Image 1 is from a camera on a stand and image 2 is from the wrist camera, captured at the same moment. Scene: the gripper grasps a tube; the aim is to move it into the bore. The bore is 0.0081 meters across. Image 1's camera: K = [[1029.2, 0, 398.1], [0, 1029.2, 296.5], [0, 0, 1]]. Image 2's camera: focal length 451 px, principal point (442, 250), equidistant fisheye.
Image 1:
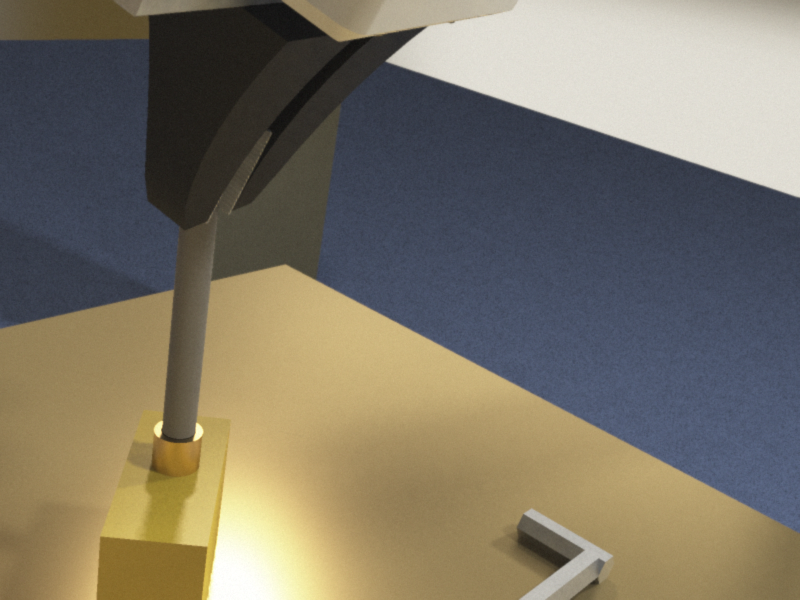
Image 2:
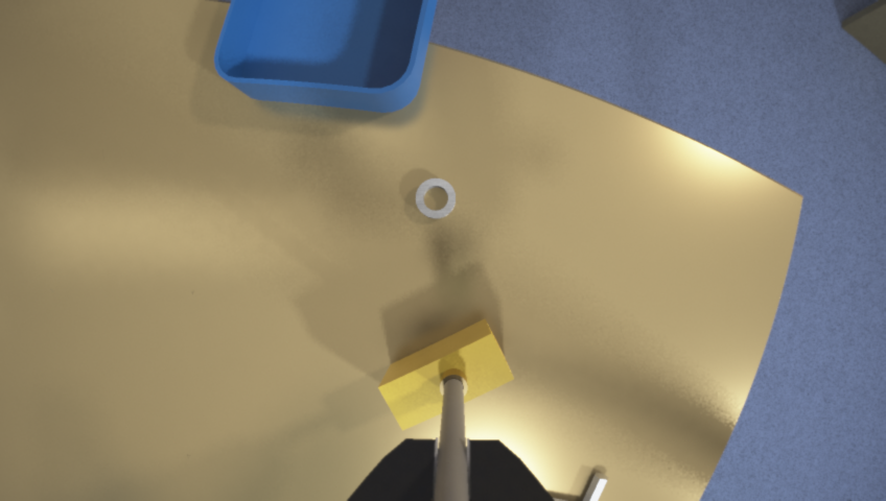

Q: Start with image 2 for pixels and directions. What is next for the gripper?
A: It's lined up and straight, so push it straight in.

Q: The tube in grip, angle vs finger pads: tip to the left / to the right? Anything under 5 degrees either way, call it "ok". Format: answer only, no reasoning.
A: ok

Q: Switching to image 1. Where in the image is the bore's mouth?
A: (178, 430)

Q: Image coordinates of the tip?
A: (178, 429)

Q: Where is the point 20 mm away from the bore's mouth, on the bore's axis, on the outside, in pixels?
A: (185, 354)

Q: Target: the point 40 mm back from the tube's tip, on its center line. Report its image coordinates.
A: (193, 272)

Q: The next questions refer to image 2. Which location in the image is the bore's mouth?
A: (453, 387)

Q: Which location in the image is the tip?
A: (453, 388)

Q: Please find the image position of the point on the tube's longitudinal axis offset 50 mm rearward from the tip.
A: (452, 440)

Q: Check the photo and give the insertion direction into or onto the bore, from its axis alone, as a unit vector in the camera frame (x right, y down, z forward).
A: [0.03, -0.01, 1.00]

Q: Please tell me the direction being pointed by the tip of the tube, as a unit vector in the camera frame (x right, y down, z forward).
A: [0.03, -0.02, 1.00]

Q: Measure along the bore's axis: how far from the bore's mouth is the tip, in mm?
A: 0 mm

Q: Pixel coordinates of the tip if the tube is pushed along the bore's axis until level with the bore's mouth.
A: (453, 388)

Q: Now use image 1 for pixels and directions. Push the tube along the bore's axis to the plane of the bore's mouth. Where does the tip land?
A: (178, 430)

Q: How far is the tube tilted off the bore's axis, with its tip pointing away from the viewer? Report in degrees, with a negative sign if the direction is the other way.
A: 0

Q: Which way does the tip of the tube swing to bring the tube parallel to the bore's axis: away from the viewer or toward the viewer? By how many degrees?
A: 0 degrees

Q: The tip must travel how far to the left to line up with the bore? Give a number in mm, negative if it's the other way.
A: 0
